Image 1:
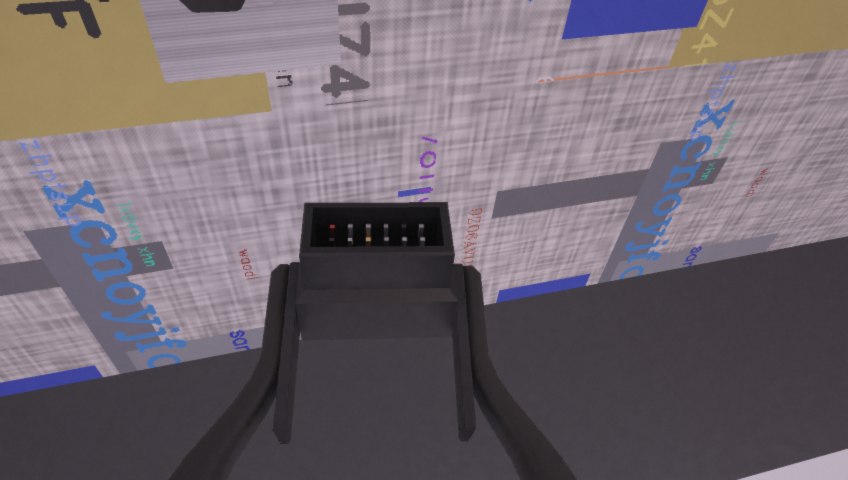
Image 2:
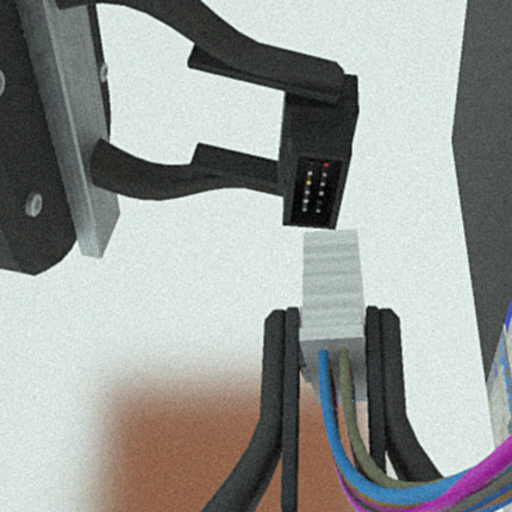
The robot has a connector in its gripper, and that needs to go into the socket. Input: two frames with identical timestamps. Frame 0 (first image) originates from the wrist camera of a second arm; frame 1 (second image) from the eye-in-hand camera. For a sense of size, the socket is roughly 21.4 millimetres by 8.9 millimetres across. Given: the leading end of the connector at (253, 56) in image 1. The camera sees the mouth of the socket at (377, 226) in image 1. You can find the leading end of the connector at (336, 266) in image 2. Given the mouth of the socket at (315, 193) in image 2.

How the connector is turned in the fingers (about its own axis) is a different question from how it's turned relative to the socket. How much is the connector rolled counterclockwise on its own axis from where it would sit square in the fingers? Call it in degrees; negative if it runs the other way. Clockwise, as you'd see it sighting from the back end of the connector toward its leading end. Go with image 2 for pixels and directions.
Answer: 5
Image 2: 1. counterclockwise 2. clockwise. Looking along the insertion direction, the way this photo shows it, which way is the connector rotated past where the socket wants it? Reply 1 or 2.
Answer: 1
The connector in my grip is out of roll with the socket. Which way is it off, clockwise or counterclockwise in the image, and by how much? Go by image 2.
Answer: Counterclockwise, by 13°.
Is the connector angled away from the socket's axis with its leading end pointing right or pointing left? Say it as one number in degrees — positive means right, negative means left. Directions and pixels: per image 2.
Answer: 0
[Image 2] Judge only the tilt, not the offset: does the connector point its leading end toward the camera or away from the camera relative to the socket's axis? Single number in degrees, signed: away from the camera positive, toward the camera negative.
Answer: 0
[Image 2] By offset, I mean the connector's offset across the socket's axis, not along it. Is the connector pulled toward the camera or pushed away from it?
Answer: pulled
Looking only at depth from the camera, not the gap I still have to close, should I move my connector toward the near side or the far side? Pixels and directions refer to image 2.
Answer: Toward the far side.
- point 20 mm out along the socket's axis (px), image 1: (377, 127)
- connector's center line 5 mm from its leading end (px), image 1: (246, 19)
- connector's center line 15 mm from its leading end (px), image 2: (337, 344)
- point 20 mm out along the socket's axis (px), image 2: (314, 272)
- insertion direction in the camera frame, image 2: [-0.05, -0.85, 0.53]
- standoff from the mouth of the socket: 29.3 mm
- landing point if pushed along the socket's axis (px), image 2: (334, 141)
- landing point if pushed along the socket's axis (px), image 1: (280, 218)
